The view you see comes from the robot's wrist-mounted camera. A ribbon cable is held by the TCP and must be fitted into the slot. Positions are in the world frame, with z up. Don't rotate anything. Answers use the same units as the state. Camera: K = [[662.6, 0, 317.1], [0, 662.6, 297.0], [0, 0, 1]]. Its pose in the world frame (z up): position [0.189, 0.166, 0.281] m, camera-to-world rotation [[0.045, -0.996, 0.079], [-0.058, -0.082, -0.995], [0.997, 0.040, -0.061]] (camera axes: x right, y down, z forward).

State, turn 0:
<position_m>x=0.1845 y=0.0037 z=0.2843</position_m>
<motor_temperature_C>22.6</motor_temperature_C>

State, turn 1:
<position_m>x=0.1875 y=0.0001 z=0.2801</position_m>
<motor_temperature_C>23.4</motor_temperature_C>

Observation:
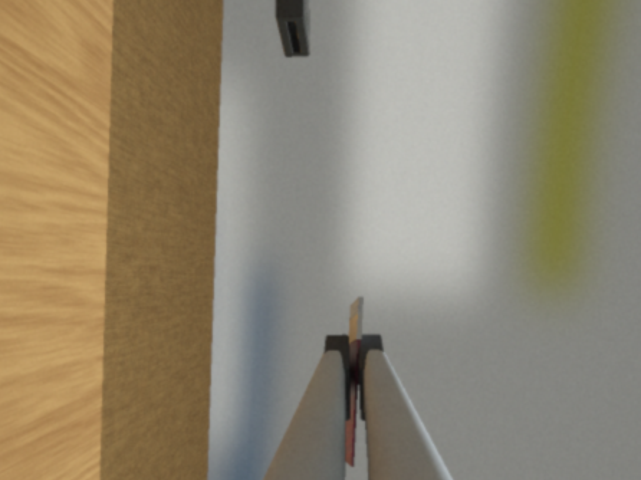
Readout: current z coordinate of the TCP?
0.2801 m
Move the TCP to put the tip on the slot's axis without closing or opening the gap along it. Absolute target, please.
x=0.1866 y=0.0025 z=0.2657
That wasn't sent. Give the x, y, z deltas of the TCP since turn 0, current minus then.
x=0.0030 y=-0.0036 z=-0.0042
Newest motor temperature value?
23.4 C
